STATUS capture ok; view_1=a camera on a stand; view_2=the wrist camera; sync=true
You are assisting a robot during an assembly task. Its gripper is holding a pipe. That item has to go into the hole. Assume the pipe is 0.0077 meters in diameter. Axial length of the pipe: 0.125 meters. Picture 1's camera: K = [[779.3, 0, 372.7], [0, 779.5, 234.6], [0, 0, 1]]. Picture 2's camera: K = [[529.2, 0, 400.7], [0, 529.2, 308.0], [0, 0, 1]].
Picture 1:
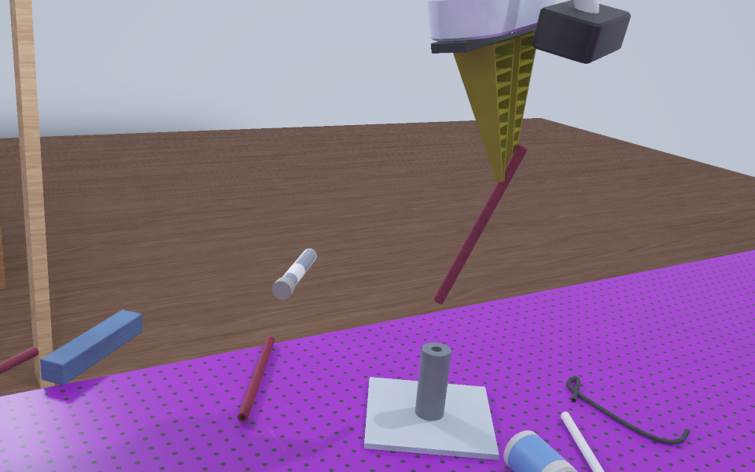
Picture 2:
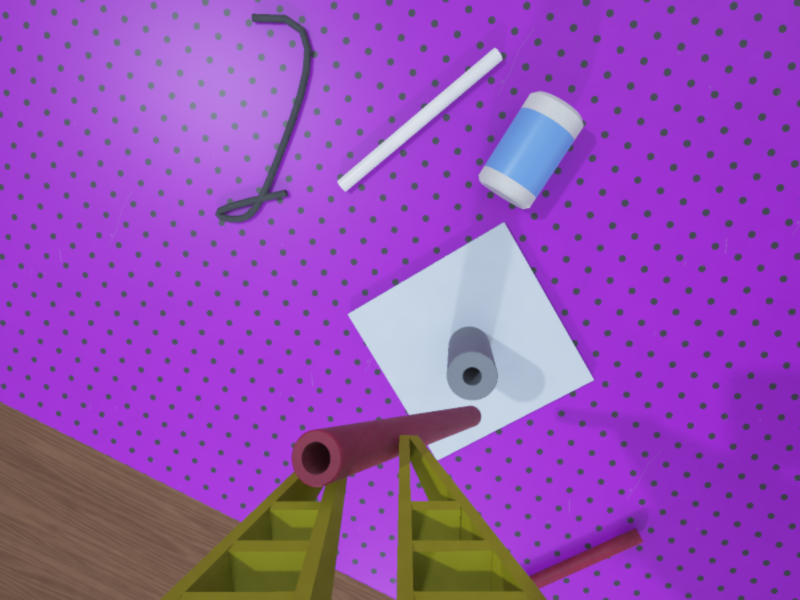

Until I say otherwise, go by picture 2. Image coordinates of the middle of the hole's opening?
(472, 376)

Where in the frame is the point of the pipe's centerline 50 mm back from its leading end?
(439, 424)

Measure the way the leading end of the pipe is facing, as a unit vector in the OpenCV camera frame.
[0.29, 0.15, 0.94]

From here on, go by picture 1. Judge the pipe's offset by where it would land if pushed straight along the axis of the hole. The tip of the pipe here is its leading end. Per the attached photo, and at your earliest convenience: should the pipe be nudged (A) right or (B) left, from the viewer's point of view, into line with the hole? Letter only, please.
A

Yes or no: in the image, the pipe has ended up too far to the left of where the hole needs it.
Yes

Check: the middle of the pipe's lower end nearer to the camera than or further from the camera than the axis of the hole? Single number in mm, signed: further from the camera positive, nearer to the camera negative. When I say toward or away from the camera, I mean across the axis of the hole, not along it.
3.0

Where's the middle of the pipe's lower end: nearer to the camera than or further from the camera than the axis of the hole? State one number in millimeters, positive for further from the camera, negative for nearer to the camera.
3.0

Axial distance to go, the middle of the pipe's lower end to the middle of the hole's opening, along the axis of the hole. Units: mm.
36.4 mm

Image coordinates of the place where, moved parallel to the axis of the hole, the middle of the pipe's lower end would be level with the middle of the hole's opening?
(432, 346)

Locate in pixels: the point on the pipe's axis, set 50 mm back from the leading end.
(470, 241)

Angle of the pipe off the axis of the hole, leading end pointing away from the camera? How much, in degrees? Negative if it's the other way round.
-3

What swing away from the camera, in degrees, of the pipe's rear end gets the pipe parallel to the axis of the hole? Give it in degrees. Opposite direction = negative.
-3

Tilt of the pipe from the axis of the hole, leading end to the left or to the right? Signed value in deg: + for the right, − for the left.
-21

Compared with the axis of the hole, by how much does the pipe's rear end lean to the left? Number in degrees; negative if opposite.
-21

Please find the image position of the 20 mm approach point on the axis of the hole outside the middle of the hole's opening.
(439, 324)

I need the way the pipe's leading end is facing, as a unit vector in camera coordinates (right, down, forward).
[-0.43, 0.85, 0.29]

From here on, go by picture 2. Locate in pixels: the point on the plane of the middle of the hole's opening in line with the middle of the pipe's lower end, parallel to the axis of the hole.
(468, 385)

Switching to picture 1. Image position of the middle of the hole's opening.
(436, 349)

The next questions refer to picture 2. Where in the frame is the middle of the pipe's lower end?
(470, 416)

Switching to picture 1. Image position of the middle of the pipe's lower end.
(438, 301)

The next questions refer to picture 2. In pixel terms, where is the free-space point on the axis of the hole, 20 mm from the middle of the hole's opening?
(473, 391)
